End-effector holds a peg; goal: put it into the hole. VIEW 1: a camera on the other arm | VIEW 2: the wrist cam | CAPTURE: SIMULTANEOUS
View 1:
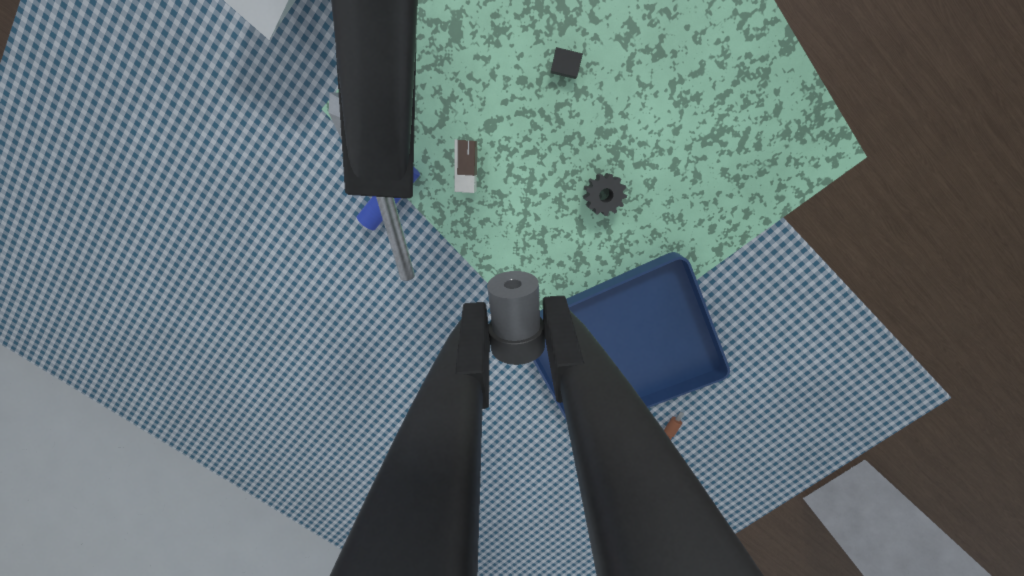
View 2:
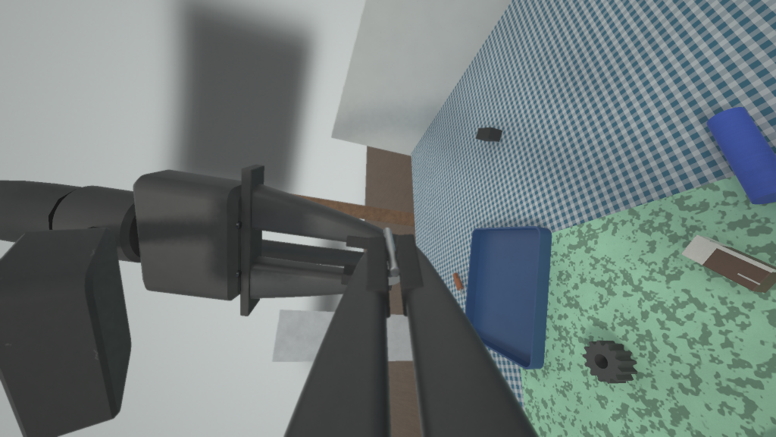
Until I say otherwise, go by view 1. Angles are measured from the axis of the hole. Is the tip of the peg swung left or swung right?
It's swung right.
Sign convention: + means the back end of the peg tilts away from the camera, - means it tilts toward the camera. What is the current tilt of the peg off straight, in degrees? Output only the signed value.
+2
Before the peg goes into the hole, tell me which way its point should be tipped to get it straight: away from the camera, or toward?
Away
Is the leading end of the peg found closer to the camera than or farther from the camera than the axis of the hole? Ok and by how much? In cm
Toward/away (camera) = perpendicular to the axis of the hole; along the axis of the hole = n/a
0.2 cm closer
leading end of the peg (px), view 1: (408, 278)
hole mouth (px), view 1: (512, 283)
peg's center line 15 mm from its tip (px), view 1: (395, 232)
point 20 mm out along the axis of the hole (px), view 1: (508, 228)
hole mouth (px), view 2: (390, 273)
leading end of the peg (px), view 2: (387, 230)
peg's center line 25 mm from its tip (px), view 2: (390, 246)
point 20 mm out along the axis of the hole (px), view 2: (391, 289)
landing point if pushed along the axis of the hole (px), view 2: (386, 225)
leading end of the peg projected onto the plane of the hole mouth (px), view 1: (414, 303)
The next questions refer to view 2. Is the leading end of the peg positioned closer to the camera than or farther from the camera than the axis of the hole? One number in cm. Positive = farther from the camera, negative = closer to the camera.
-3.3
